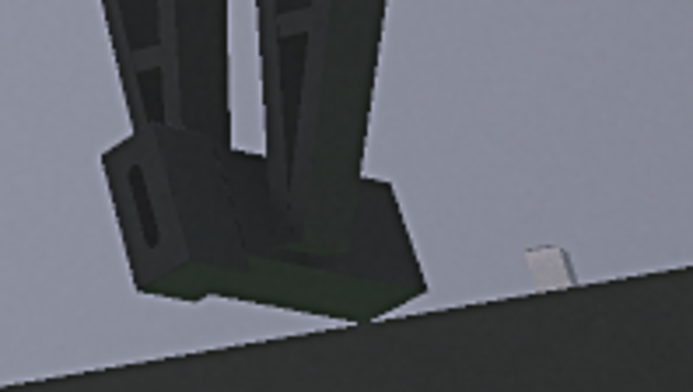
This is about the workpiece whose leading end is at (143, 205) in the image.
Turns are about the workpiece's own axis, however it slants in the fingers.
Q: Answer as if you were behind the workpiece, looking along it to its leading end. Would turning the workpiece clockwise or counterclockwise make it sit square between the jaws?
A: Counterclockwise

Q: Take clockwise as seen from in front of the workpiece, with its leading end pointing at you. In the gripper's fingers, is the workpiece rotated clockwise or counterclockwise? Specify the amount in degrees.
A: 18° counterclockwise

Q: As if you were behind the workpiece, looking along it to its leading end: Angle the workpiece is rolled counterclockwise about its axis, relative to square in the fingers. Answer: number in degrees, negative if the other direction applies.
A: -18

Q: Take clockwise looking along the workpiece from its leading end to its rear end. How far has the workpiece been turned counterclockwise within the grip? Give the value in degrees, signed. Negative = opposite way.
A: 18
